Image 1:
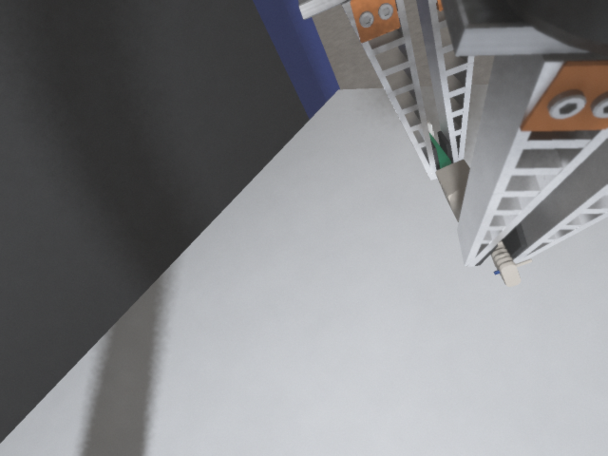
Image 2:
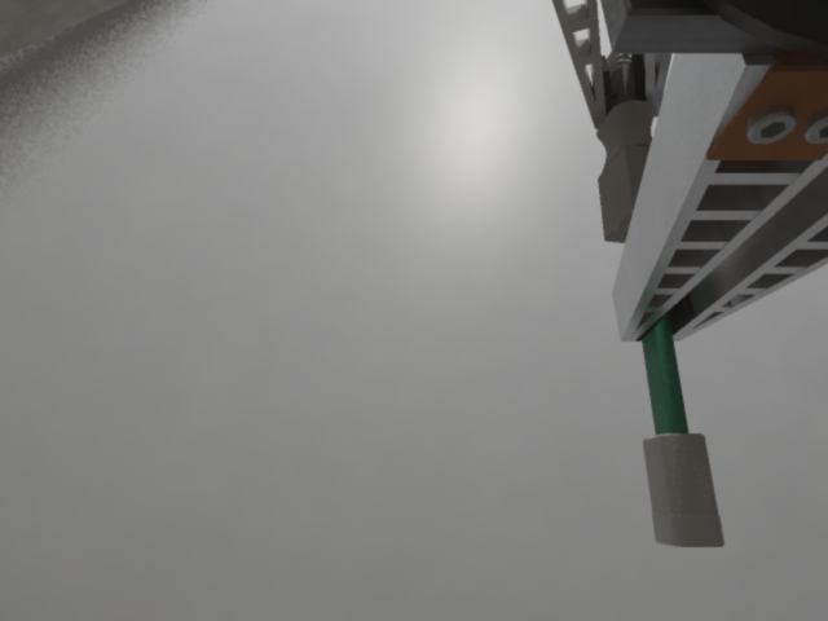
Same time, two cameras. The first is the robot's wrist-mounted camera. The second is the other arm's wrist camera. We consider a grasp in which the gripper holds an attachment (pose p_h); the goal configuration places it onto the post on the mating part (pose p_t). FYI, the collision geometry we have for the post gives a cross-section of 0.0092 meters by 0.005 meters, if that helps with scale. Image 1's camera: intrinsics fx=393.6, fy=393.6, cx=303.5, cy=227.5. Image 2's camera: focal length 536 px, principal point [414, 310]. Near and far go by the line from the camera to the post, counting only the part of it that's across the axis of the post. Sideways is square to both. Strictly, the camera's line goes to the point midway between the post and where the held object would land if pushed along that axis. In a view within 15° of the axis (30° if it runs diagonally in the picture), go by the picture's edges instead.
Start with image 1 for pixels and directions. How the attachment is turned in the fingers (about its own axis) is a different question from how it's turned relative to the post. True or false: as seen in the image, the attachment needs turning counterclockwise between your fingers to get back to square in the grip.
False
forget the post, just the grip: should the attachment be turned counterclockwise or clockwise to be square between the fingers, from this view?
clockwise
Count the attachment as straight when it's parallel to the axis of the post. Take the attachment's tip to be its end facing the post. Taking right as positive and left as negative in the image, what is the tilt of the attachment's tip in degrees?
2.4°
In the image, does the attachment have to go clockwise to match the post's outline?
Yes.
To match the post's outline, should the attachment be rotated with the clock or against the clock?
with
